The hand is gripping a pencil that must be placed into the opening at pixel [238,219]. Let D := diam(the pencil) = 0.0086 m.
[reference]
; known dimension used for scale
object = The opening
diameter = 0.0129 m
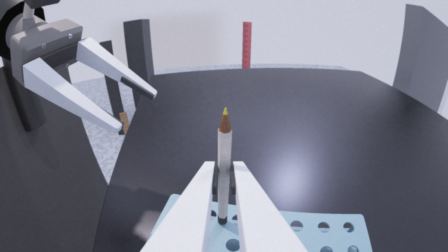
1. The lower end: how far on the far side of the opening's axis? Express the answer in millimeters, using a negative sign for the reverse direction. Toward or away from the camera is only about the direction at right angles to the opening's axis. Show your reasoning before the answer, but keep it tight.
Lower end at (222, 221), opening at (238, 219)
Gap along the axis ≈ 1.2 mm
Pushed straight in, it lands at (222, 222)
Its miss has a component of 3.2 px towards the camera
Scale that way ≈ 0.87 px/mm
Offset = 3.2 / 0.87 = 3.7 mm
Answer: -3.7
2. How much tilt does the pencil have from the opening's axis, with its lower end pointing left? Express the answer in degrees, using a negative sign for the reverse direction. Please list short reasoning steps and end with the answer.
Lower end at (222, 221)
50 mm back along its center line: (223, 186)
If it were straight, that would be at (222, 185)
The difference has a component of 1.4 px right
At about 1.34 px/mm, that's 1.4 / 1.34 = 1.0 mm
Its back end leans asin(1.0 / 50) = 1° that way, so its lower end points left
Answer: 1
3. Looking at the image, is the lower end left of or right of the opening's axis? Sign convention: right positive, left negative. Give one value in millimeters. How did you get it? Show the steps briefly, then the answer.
Lower end at (222, 221), opening at (238, 219)
Gap along the axis ≈ 1.2 mm
Pushed straight in, it lands at (222, 222)
Its miss has a component of 16.1 px left
Scale that way ≈ 1.08 px/mm
Offset = 16.1 / 1.08 = 14.9 mm
Answer: -14.9
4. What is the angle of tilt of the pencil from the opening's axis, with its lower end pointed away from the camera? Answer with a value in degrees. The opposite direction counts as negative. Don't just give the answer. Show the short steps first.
If it were straight, the pencil would be seen about 33° from end-on
It's seen about 32° from end-on
Its back end leans 33 - 32 = 1° towards the camera, so its lower end points away from the camera
Answer: 1
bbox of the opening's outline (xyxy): [231, 214, 245, 225]
